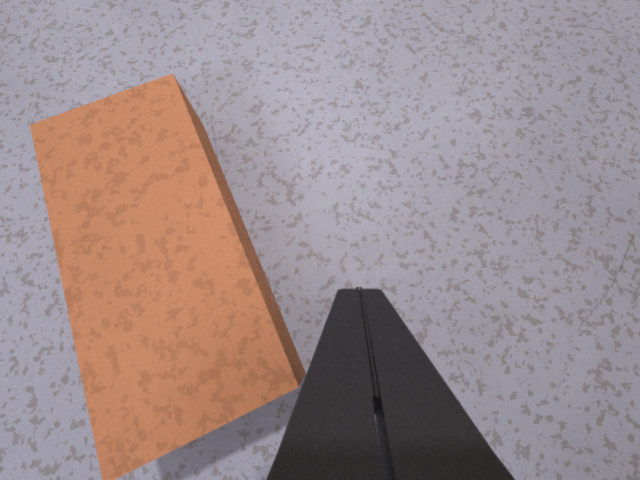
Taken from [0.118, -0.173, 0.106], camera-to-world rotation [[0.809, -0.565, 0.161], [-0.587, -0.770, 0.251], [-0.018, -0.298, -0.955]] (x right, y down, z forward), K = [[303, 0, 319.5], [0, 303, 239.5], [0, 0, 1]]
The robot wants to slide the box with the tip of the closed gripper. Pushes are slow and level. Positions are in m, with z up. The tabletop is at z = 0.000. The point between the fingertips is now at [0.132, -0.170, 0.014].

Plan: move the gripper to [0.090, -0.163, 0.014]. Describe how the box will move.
It slides, and turns clockwise by about 25° (seen from above).

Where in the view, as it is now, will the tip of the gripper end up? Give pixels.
[226, 364]

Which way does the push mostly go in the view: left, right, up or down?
left

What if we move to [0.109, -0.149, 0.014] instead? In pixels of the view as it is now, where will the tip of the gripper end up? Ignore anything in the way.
[257, 286]
